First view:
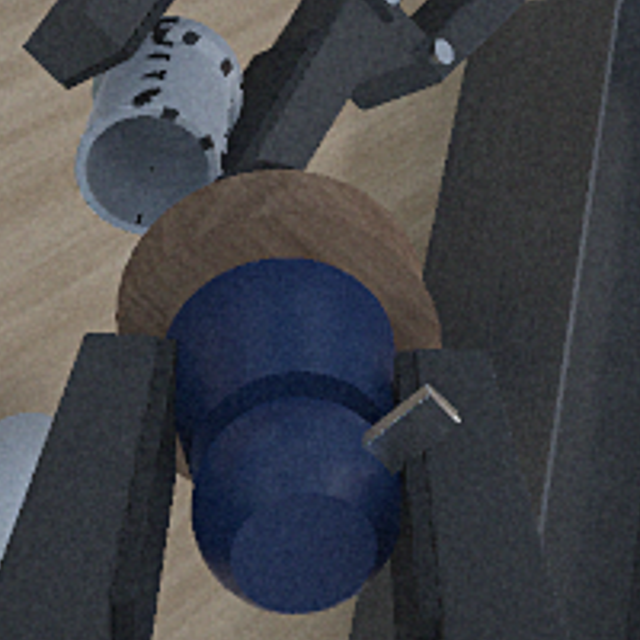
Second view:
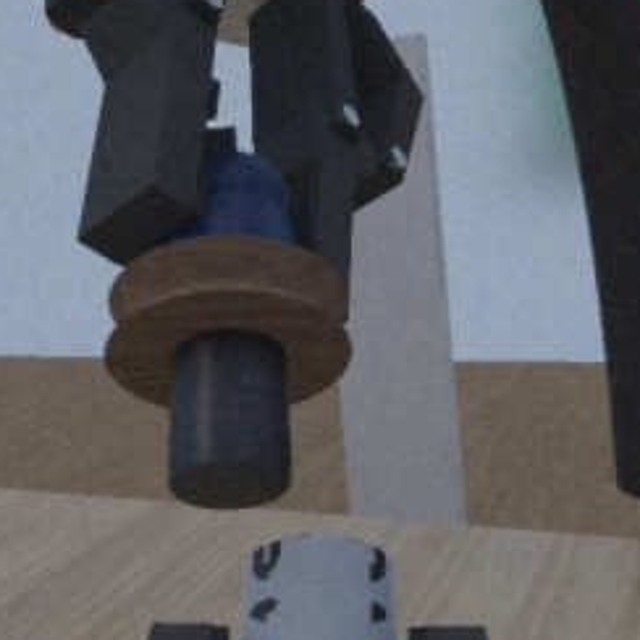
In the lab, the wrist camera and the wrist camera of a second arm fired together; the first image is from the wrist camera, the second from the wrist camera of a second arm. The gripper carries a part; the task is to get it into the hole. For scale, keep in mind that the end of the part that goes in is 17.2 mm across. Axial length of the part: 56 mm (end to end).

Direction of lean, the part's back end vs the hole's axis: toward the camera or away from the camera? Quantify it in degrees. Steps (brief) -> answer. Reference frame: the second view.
Tip at [230, 487]
50 mm back along its center line: [228, 202]
If it were straight, that would be at [251, 219]
The difference has a component of 17.4 px toward the camera
At about 4.02 px/mm, that's 17.4 / 4.02 = 4.3 mm
Its back end leans asin(4.3 / 50) = 5° that way, so its tip points away from the camera
Answer: toward, 5°
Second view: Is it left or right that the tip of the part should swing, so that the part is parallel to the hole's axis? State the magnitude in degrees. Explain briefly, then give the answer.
Tip at [230, 487]
50 mm back along its center line: [228, 202]
If it were straight, that would be at [251, 219]
The difference has a component of 22.5 px left
At about 5.89 px/mm, that's 22.5 / 5.89 = 3.8 mm
Its back end leans asin(3.8 / 50) = 4° that way, so its tip points right
Answer: left, 4°
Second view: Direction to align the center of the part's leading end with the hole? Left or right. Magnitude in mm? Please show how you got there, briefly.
Tip at [230, 487], hole at [319, 565]
Gap along the axis ≈ 6.4 mm
Pushed straight in, it lands at [226, 531]
Its miss has a component of 93.8 px left
Scale that way ≈ 7.32 px/mm
Offset = 93.8 / 7.32 = 12.8 mm
Answer: right, 12.8 mm
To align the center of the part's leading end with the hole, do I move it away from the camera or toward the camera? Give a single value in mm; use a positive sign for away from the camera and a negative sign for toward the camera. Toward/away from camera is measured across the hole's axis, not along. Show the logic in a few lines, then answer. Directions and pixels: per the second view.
The second view: tip at [230, 487], hole at [319, 565]
The first view: tip at [259, 214], hole at [147, 172]
Let g be the gap along the axis, d the offset away from the second view's camera, and s the offset to the right in the second view
s ≈ -12.8 mm
In the second view it looks 10.0 mm out along the axis: 0.92 g - 0.4 d - 0.02 s = 10.0
In the first view it looks 2.1 mm out along the axis: 0.52 g + 0.72 d - 0.46 s = 2.1
Solving: g = 6.3 mm, d = -9.8 mm
Answer: 9.8
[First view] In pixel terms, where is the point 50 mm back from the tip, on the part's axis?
[297, 504]
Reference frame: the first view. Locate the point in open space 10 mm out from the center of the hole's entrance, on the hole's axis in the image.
[137, 211]
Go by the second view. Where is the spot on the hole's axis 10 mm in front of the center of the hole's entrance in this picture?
[320, 499]
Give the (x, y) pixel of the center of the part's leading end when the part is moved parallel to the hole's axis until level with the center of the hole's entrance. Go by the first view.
[261, 189]
